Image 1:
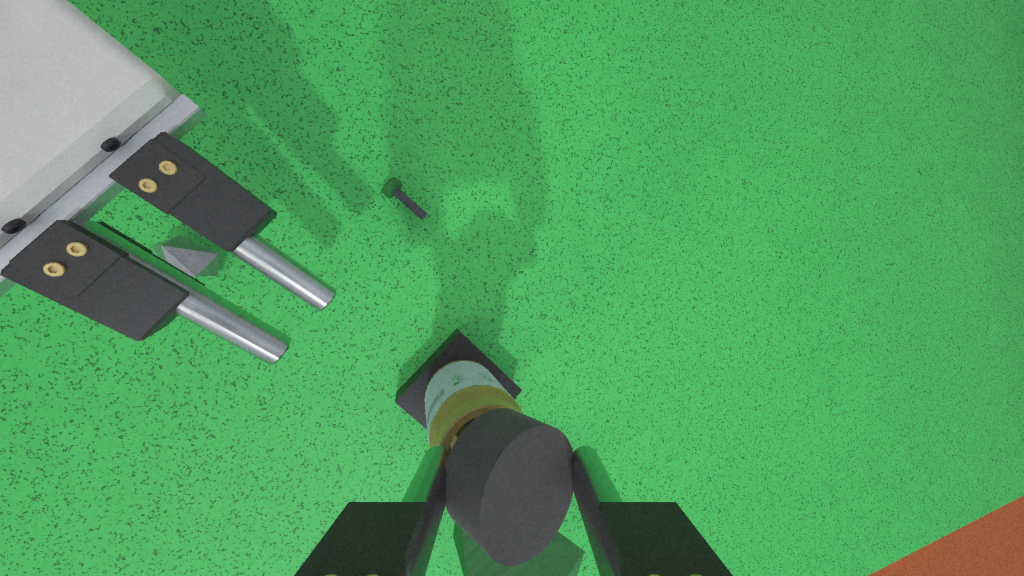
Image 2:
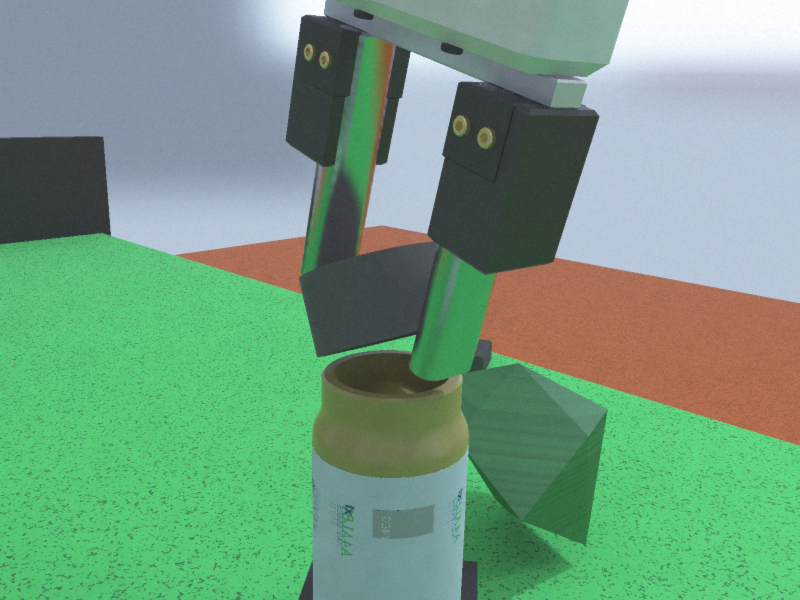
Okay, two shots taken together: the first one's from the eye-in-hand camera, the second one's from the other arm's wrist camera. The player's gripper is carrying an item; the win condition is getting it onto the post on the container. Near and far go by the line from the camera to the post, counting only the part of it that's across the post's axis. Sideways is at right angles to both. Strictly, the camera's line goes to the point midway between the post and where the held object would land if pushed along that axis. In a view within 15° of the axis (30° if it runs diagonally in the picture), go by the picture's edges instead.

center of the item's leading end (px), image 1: (492, 466)
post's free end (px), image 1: (487, 454)
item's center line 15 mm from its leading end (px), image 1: (518, 482)
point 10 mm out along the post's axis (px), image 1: (493, 466)
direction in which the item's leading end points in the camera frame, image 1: [-0.64, 0.00, 0.77]
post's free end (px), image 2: (392, 372)
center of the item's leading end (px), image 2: (392, 339)
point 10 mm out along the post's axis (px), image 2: (392, 339)
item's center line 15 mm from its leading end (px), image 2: (380, 288)
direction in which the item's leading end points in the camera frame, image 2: [0.23, 0.97, -0.07]
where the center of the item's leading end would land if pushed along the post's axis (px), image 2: (392, 372)
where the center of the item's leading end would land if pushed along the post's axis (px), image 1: (487, 454)
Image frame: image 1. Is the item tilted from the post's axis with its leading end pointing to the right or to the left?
left
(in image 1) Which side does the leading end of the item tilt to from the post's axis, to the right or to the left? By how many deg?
left, 22°
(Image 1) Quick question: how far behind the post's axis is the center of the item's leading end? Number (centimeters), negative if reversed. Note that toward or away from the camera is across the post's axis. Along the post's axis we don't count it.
-0.01
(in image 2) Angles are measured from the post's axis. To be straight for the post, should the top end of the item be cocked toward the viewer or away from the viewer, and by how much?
Toward the viewer, 19°
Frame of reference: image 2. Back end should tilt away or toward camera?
toward
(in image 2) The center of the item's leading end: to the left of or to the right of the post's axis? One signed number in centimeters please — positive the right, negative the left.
0.00
